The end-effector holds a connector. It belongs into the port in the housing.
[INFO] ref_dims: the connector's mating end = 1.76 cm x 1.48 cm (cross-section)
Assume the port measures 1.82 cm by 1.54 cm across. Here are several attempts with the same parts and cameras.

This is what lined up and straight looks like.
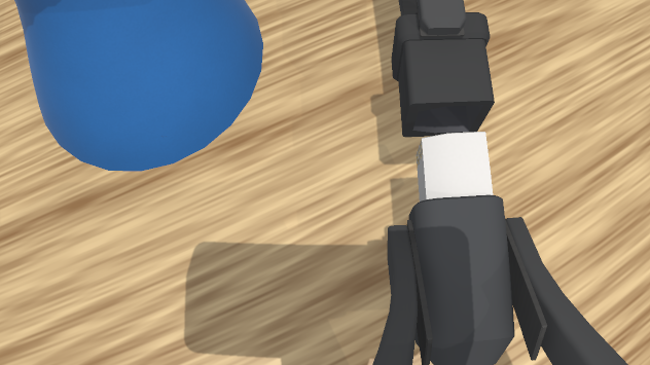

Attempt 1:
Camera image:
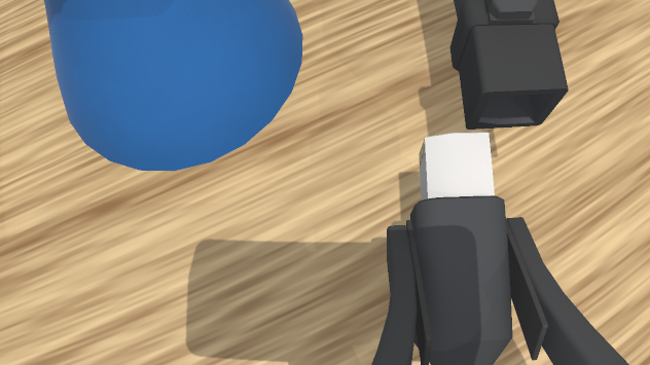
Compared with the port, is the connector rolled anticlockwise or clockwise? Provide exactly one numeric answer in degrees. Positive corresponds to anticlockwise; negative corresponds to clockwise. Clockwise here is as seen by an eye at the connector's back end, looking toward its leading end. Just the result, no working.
-1

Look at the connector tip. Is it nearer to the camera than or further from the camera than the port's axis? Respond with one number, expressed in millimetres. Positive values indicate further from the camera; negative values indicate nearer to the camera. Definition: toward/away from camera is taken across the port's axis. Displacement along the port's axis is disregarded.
6.1

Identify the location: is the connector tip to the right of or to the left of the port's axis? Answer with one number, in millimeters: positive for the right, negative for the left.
-16.3

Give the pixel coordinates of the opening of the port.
[514, 110]

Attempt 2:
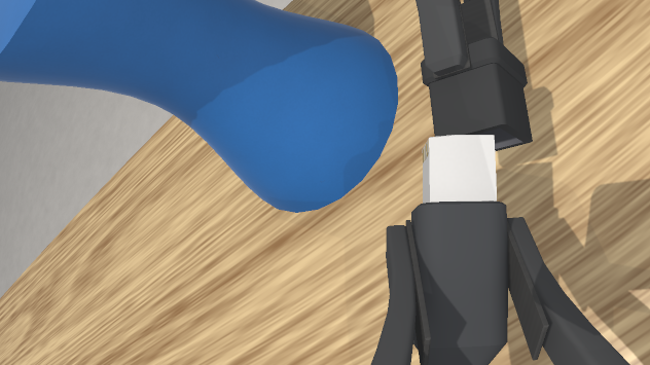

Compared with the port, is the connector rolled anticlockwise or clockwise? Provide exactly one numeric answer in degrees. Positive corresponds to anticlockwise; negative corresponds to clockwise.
-36

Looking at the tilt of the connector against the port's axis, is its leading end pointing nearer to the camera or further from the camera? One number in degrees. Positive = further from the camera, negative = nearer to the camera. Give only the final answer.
-2

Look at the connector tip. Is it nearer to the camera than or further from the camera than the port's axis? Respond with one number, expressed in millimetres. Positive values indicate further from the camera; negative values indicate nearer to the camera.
-15.4

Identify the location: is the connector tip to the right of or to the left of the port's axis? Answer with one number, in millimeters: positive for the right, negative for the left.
-7.7

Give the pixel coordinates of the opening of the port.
[485, 142]

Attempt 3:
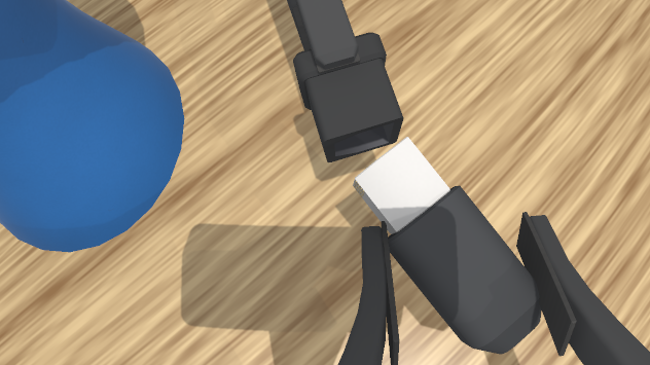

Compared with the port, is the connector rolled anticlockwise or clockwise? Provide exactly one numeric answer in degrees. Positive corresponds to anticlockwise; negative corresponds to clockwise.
0

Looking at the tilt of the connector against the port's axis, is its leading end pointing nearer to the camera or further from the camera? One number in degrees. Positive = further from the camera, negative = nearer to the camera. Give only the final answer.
-7

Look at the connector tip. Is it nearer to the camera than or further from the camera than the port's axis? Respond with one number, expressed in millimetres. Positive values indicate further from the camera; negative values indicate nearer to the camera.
-11.1

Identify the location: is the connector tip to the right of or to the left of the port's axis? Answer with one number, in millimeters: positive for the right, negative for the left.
1.8

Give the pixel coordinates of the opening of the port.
[363, 141]

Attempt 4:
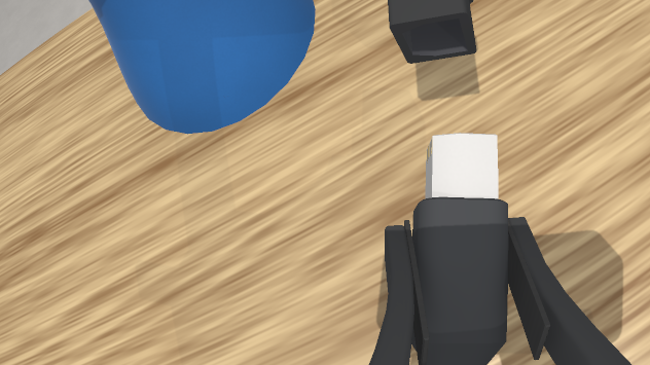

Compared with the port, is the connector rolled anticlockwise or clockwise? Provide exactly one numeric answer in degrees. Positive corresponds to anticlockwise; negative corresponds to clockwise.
-18

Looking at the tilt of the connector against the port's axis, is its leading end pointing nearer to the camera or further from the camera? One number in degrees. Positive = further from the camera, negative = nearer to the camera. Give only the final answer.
0

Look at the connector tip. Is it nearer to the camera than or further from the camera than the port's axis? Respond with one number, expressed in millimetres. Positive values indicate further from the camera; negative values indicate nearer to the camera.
-0.5

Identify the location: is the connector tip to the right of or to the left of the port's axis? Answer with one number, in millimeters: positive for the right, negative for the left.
3.4

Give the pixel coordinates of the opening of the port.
[435, 40]
